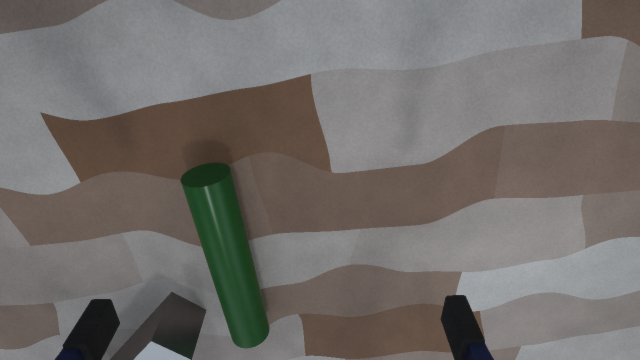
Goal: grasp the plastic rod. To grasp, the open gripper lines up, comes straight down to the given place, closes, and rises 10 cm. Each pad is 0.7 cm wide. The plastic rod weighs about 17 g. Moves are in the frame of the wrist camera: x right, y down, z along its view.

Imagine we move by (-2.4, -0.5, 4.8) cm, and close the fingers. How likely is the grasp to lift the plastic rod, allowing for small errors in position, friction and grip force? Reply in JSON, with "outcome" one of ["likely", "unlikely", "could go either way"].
{"outcome": "likely"}

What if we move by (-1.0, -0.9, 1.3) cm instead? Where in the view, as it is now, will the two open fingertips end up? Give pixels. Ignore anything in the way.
(107, 267) and (398, 264)

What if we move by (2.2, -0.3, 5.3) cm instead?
(239, 260) and (456, 258)

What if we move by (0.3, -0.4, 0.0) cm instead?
(129, 297) and (455, 294)

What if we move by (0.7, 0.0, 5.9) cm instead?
(205, 264) and (416, 262)
